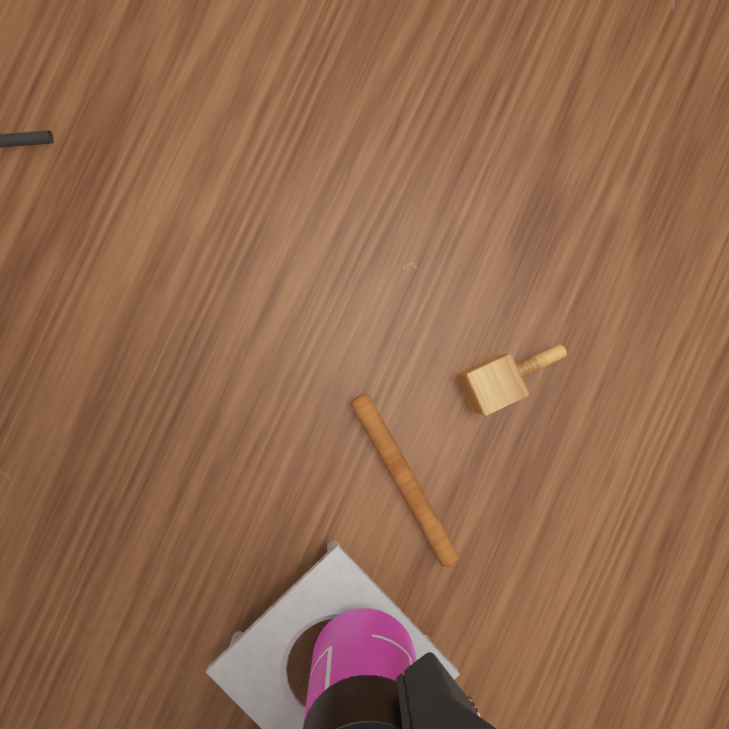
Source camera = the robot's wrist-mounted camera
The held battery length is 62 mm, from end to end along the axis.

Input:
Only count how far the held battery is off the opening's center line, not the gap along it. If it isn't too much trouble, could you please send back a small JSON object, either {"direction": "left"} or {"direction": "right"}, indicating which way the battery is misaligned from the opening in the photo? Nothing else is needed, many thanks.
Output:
{"direction": "right"}

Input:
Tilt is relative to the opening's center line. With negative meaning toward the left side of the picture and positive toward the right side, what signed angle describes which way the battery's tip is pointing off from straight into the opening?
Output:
+4°

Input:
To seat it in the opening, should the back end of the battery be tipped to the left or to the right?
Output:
right

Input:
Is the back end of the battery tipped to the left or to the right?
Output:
left

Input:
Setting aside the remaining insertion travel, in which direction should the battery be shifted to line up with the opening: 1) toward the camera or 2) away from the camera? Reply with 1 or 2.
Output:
2

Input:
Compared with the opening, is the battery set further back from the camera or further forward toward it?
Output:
Further forward

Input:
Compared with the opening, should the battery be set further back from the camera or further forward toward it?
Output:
Further back
